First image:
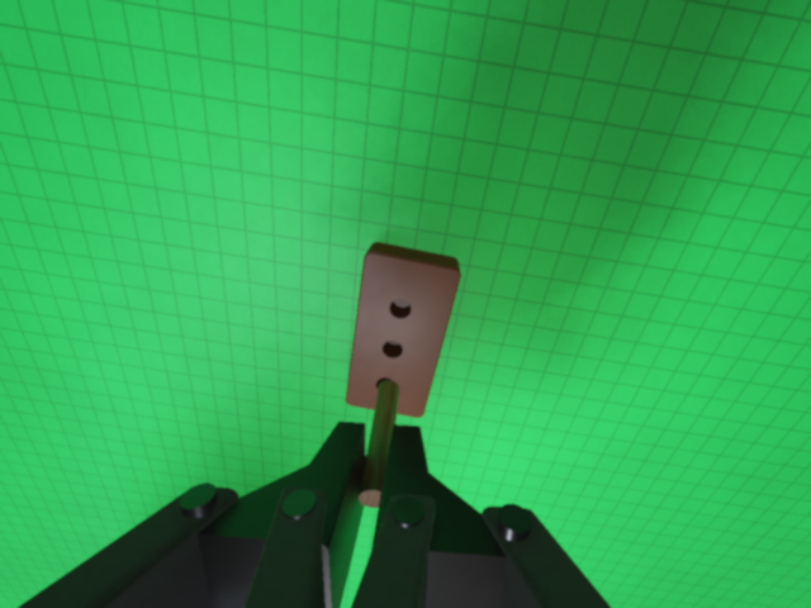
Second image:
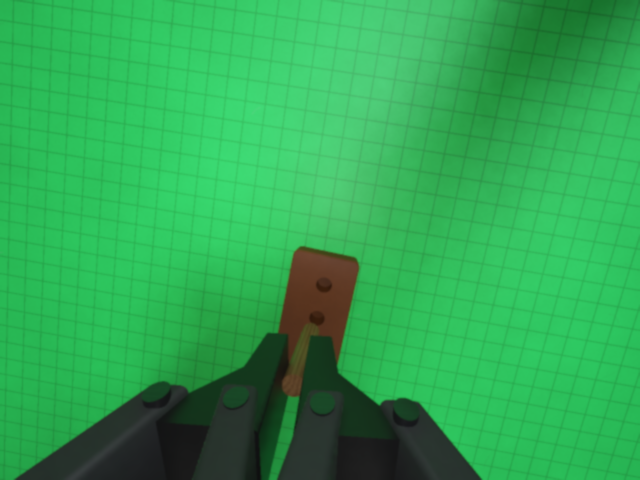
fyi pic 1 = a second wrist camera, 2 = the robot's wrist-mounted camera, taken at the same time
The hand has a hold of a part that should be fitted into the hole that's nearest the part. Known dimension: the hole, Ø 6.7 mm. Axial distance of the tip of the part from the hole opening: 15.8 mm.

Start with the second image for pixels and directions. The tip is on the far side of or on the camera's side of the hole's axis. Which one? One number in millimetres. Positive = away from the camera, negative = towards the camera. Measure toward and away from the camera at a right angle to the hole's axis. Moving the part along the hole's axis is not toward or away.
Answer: -2
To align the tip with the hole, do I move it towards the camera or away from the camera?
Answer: Away
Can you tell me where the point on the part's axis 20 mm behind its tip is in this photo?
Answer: [301, 360]
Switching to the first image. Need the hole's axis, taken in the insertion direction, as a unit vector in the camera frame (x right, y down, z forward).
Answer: [0.05, -0.42, 0.91]
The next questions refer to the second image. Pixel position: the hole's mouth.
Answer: [316, 318]
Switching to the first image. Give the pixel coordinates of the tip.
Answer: [389, 388]
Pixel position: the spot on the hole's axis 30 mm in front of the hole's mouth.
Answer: [377, 420]
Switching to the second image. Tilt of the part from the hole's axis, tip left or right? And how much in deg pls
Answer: Right, 2°
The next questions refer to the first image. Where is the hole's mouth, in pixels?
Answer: [392, 349]
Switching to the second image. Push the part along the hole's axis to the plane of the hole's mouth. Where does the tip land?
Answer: [315, 313]
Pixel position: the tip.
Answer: [310, 330]
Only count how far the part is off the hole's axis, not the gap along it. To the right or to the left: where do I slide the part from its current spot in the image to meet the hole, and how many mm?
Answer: To the right, 1 mm
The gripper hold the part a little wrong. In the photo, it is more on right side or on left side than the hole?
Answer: Left side
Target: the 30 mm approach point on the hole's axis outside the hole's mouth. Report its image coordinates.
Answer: [308, 359]
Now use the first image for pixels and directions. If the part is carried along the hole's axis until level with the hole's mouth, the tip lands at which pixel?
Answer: [395, 355]
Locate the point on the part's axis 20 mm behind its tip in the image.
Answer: [380, 450]
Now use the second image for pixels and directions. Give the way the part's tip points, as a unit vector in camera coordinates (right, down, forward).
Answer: [0.07, -0.06, 1.00]
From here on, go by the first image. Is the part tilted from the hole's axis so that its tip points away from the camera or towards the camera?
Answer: Towards
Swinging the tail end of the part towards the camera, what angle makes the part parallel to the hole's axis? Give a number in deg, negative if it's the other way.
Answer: 2
